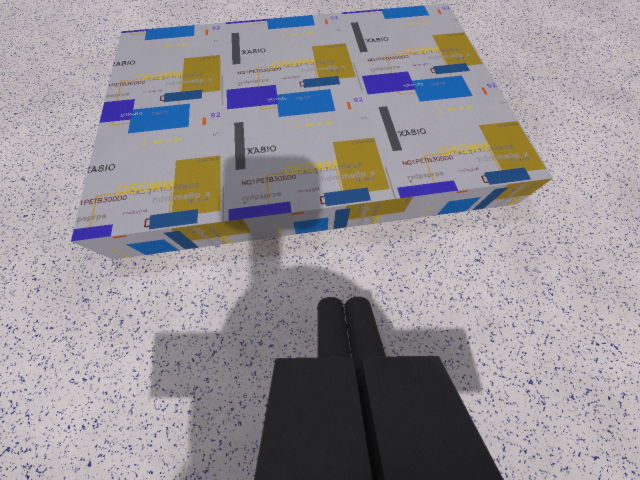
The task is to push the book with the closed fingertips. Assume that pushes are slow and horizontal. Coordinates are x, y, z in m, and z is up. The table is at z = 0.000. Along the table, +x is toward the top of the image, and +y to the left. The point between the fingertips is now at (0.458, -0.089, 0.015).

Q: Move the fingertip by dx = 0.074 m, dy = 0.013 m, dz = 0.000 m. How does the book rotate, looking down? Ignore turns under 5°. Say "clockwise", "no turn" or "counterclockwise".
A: no turn

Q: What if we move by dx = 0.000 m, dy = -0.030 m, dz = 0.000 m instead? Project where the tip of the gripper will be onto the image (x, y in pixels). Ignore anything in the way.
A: (417, 304)

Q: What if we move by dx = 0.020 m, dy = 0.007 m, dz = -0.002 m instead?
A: (325, 258)

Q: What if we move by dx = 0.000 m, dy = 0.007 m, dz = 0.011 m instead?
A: (327, 299)

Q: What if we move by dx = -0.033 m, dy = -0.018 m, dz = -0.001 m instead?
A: (396, 396)

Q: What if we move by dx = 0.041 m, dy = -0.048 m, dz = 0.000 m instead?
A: (443, 214)
